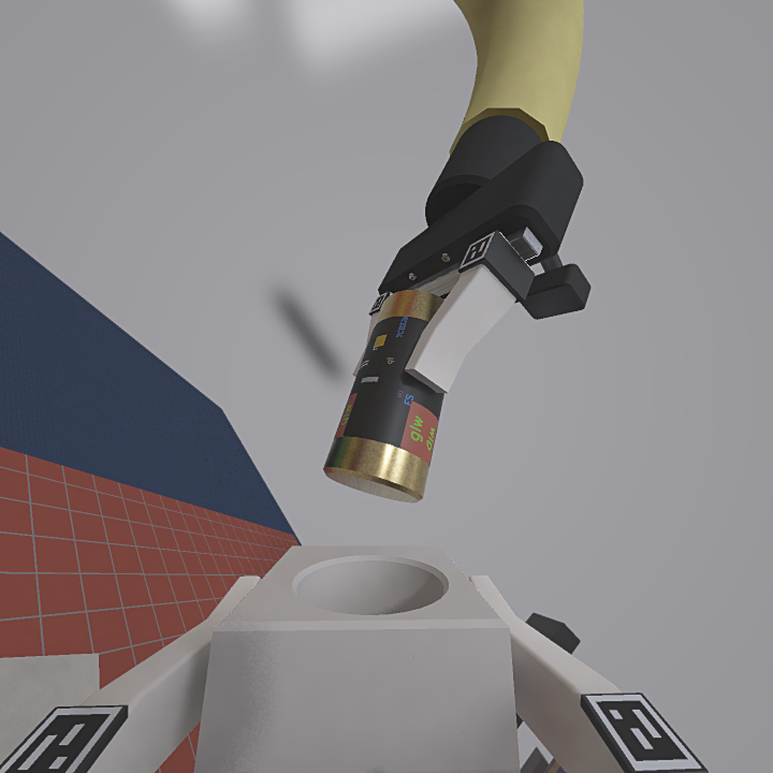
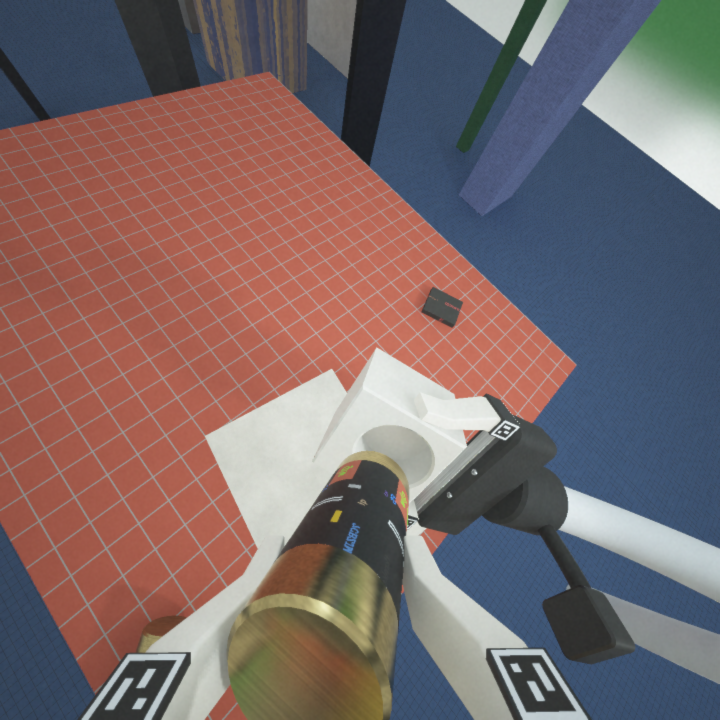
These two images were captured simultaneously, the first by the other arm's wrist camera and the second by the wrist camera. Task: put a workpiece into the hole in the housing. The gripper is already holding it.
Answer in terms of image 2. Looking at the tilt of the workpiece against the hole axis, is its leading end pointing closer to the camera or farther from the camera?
Farther
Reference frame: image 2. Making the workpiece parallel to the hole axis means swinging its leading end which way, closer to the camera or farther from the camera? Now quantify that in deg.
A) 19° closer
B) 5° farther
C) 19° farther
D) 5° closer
A
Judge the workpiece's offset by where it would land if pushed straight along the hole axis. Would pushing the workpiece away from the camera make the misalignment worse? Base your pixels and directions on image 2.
No
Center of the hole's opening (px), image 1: (371, 577)
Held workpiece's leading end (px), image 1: (371, 488)
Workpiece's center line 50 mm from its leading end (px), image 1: (396, 399)
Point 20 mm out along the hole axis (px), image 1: (372, 526)
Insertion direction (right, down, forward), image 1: [-0.01, 0.97, -0.25]
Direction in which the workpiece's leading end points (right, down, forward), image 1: [-0.26, 0.86, -0.44]
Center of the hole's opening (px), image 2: (392, 459)
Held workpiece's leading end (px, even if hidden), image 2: (371, 486)
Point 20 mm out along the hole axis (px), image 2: (390, 478)
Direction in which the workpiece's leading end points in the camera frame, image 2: [0.22, -0.07, 0.97]
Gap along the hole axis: 34.8 mm
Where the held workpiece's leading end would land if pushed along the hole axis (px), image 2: (377, 451)
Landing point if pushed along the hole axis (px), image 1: (369, 567)
